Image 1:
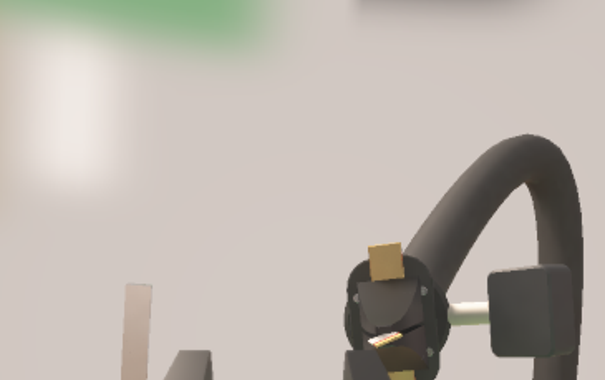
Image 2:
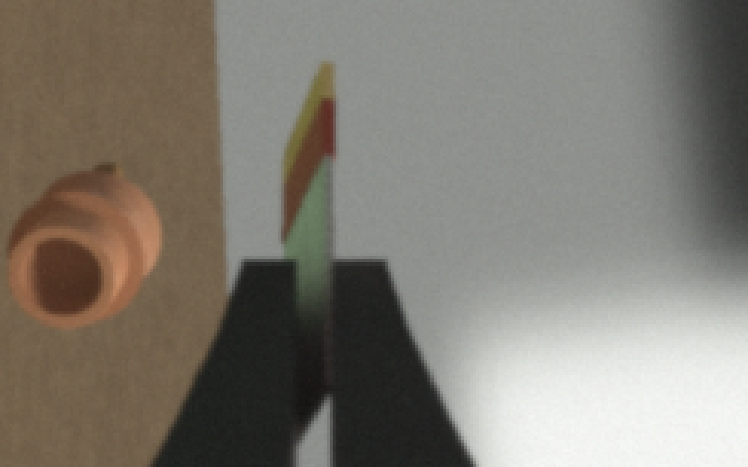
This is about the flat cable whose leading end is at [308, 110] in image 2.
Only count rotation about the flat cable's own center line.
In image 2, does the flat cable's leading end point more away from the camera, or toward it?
away
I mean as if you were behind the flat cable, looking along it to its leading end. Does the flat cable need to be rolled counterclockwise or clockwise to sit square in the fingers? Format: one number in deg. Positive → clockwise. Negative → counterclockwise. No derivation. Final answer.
-16
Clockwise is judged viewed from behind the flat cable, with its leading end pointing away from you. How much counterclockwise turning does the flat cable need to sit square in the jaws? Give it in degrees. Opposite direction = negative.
+16
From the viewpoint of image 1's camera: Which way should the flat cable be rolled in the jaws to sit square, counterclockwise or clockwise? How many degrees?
clockwise, 16 degrees
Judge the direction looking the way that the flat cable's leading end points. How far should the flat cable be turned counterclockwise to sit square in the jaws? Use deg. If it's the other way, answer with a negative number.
+16
